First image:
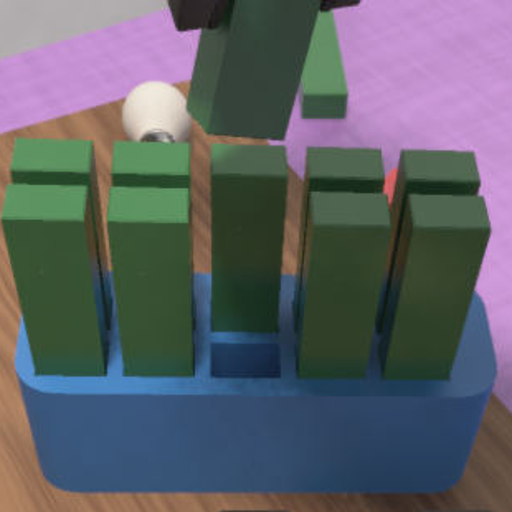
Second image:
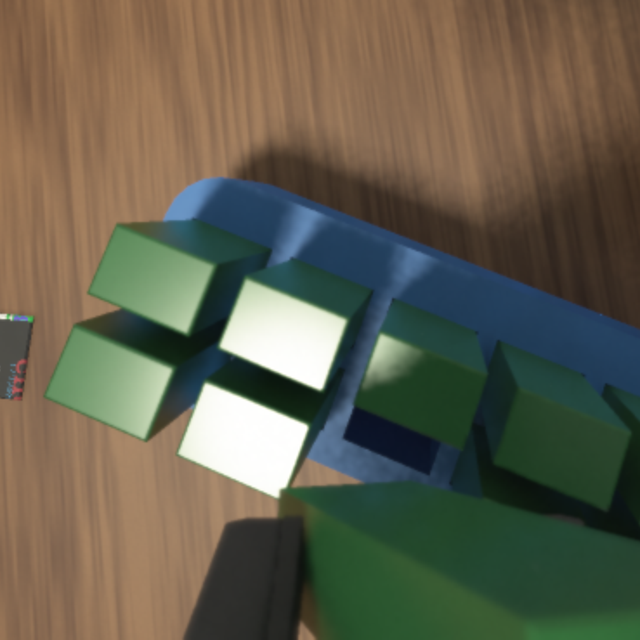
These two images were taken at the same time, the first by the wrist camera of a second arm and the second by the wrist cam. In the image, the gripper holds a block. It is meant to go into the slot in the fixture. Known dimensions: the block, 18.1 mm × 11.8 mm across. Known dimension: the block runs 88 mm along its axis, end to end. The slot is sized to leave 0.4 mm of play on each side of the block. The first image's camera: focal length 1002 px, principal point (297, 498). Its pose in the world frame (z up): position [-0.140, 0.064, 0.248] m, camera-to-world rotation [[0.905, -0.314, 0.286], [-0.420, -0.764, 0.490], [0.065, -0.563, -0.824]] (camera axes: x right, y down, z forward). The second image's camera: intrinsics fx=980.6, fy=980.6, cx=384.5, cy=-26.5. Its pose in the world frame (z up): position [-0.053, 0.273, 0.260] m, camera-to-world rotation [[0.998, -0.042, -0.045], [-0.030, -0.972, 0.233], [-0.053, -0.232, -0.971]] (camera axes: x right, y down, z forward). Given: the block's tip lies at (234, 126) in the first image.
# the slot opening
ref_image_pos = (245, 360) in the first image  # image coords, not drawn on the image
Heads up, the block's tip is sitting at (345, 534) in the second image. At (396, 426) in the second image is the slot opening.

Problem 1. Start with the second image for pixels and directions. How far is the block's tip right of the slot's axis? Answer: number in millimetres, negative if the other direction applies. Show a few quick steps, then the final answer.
Tip at (345, 534), slot at (396, 426)
Gap along the axis ≈ 72.6 mm
Pushed straight in, it lands at (378, 418)
Its miss has a component of 17.8 px left
Scale that way ≈ 4.92 px/mm
Offset = 17.8 / 4.92 = 3.6 mm
Answer: -3.6
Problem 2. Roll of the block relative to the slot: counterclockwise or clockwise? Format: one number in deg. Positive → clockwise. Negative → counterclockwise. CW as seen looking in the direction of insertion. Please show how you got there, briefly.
Across its tip, its midline runs from (345, 487) to (346, 582)
Matched to the slot, that would run from (359, 489) to (331, 580)
So it's rolled about 22° counterclockwise
Answer: -22
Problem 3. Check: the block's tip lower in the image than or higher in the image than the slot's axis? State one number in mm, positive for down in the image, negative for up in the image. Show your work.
Tip at (345, 534), slot at (396, 426)
Gap along the axis ≈ 72.6 mm
Pushed straight in, it lands at (378, 418)
Its miss has a component of 7.2 px up in the image
Scale that way ≈ 5.31 px/mm
Offset = 7.2 / 5.31 = 1.4 mm
Answer: -1.4
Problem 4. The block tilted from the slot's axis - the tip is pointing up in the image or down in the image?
Down
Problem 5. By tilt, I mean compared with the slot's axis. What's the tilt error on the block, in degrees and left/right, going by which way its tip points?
17° left
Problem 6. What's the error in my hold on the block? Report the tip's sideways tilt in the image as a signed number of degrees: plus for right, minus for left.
-17°
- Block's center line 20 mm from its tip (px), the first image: (257, 28)
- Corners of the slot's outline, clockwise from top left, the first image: (210, 342), (279, 343), (280, 378), (210, 377)
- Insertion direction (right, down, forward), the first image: [-0.06, 0.56, 0.82]
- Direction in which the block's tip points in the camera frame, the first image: [-0.26, 0.75, 0.61]
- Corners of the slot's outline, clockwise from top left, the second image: (364, 377), (450, 413), (429, 476), (342, 438)
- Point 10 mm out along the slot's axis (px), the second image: (394, 437)
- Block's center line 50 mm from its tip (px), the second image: (467, 604)
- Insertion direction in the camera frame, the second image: [0.05, 0.23, 0.97]
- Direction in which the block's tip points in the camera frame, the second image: [-0.24, 0.39, 0.89]
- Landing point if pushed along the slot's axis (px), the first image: (231, 360)
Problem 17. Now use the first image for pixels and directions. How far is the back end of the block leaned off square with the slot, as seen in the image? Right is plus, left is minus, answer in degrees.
12°
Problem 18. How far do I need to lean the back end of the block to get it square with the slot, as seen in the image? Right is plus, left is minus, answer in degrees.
-12°
